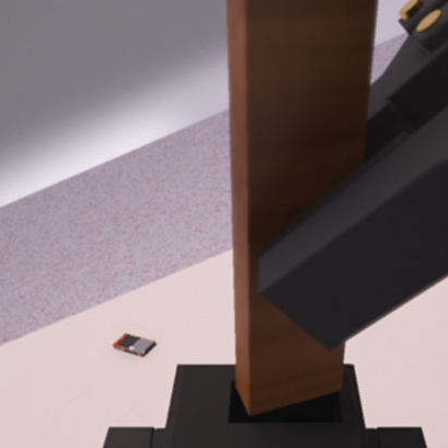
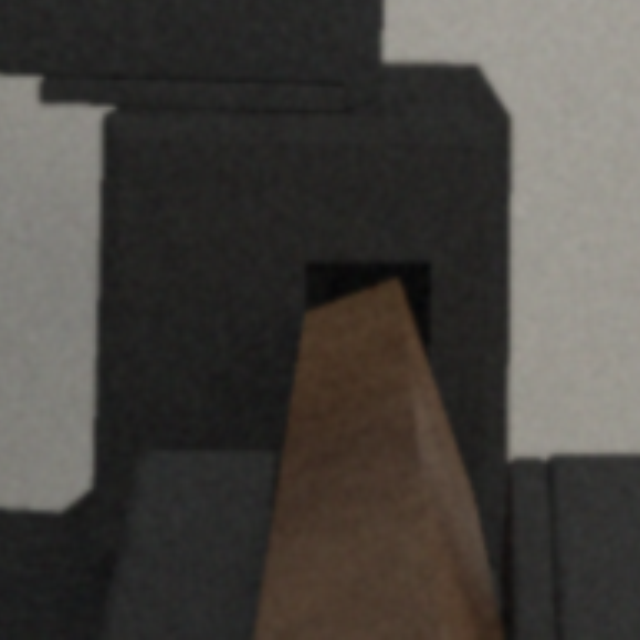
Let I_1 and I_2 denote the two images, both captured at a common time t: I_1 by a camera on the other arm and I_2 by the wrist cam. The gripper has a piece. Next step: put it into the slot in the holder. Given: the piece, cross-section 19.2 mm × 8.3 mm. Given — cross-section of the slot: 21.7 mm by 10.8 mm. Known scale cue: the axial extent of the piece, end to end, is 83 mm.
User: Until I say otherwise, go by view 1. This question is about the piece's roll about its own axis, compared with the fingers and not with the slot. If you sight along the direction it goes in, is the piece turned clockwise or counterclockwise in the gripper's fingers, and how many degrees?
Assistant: Counterclockwise, 20 degrees
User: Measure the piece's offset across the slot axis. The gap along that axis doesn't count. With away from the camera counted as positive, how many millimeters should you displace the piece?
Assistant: -2 mm
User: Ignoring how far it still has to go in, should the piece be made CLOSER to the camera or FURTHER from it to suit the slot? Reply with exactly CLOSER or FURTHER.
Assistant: CLOSER
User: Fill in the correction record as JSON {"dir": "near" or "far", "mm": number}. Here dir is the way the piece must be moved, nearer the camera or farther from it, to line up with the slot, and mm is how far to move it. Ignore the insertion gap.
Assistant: {"dir": "near", "mm": 2}
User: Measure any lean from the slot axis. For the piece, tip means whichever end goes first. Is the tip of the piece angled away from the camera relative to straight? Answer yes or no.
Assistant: no
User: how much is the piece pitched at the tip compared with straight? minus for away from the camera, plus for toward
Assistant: +2°
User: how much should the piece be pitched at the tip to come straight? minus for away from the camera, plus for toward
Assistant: -2°
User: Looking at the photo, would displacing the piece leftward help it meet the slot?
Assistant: Yes
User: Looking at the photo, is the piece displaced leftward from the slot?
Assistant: No
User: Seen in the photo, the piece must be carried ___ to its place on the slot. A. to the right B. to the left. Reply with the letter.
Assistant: B
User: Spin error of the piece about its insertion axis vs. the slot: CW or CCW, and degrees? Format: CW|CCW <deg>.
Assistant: CCW 20
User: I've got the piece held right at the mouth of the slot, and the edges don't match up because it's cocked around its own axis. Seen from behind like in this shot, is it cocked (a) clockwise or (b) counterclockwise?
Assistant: b
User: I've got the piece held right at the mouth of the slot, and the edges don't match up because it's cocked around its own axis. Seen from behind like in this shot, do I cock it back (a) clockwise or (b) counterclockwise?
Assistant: a
